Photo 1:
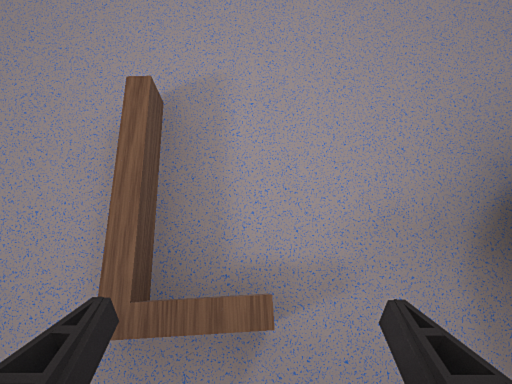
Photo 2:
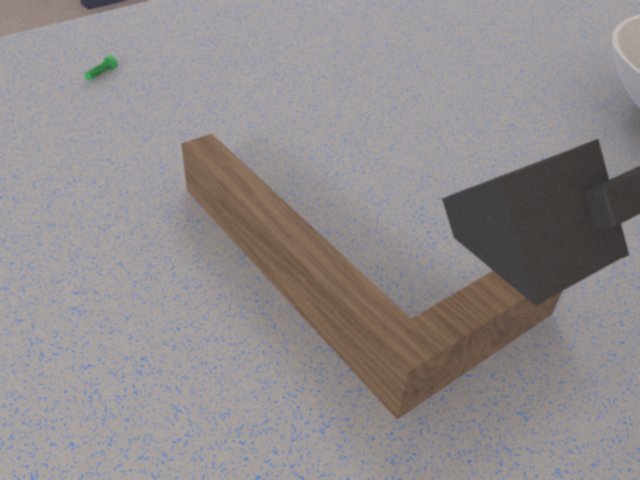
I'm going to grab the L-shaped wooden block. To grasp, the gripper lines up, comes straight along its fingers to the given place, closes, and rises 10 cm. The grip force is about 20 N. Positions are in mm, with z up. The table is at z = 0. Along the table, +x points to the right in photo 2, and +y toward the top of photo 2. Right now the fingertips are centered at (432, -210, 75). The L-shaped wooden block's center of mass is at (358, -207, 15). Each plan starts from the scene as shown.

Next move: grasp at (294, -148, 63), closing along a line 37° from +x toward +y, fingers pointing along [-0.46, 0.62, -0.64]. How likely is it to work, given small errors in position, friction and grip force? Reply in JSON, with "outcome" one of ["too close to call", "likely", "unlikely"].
{"outcome": "unlikely"}

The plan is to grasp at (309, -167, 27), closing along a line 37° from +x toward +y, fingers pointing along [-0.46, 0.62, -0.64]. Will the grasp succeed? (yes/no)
yes

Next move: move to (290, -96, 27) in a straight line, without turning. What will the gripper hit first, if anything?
Nothing

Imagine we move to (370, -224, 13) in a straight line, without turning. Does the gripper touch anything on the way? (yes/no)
yes

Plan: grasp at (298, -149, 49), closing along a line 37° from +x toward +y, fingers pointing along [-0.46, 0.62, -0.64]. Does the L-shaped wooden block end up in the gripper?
No

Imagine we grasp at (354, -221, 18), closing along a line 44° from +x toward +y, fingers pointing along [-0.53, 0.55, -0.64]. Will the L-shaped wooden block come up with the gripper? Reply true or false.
true
